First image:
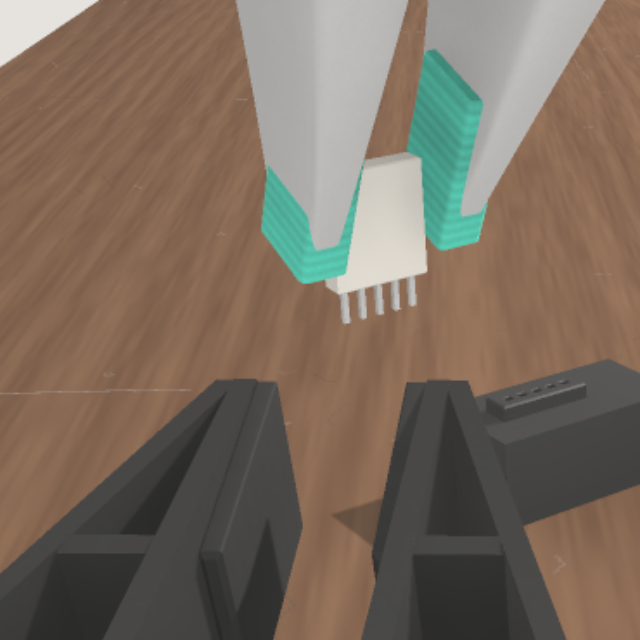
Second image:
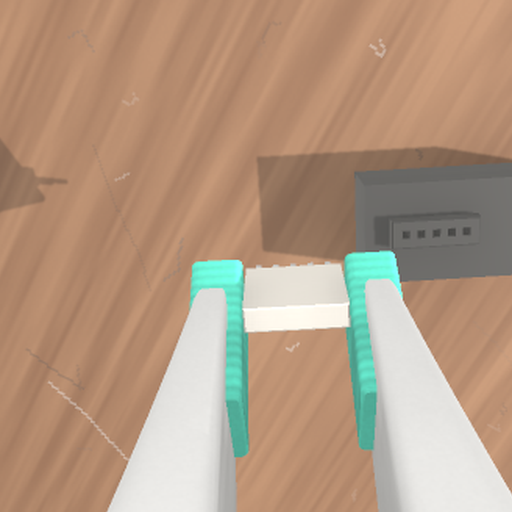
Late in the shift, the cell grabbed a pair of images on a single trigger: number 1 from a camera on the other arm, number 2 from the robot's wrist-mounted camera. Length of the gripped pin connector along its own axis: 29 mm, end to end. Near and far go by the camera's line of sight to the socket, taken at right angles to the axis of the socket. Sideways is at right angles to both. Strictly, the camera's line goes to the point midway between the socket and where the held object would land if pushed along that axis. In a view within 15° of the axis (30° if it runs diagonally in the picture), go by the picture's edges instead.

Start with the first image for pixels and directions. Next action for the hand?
Swing the gripped pin connector's tail end 3° to the far side, pivoting on its tip. Move the gripped pin connector 29.6 mm right and 17.3 mm to the far side. Then guide it straight in.
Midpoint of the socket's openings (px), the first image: (536, 390)
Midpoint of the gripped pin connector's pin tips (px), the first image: (379, 313)
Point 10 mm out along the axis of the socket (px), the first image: (535, 344)
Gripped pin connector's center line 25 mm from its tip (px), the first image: (370, 182)
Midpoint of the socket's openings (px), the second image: (436, 233)
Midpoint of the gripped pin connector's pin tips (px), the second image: (293, 266)
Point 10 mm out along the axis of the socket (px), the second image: (445, 243)
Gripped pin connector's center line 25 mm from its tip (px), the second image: (296, 311)
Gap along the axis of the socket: 23.9 mm
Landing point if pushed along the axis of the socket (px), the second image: (288, 237)
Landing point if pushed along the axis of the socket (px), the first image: (388, 431)
